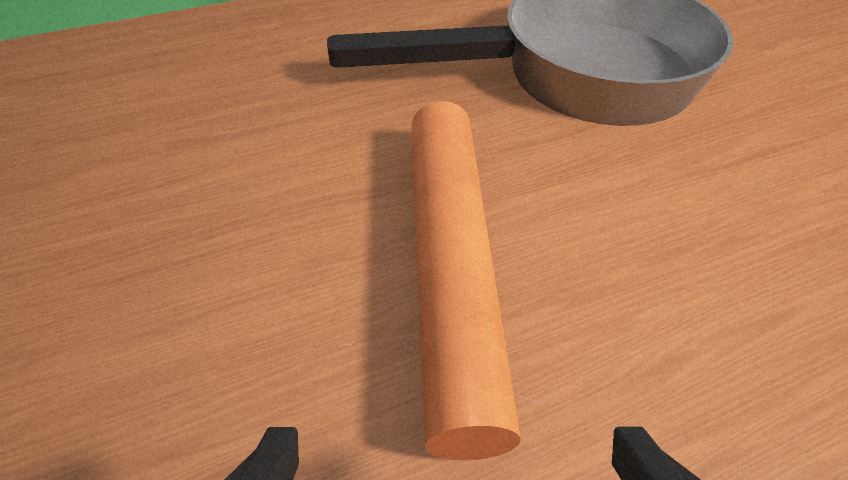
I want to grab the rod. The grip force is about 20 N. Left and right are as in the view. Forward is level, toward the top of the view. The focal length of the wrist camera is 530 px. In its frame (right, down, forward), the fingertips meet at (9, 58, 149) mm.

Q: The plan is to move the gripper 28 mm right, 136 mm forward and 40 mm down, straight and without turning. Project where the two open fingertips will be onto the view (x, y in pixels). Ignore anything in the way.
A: (409, 201) and (583, 201)

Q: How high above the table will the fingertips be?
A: 48 mm

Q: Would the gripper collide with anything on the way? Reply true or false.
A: false

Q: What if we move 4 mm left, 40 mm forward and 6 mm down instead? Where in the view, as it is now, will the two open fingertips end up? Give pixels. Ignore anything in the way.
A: (307, 332) and (566, 332)

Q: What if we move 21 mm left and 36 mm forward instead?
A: (251, 333) and (522, 333)

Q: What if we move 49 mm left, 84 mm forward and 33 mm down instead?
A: (227, 274) and (432, 274)

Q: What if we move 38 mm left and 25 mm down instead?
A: (192, 474) and (471, 474)
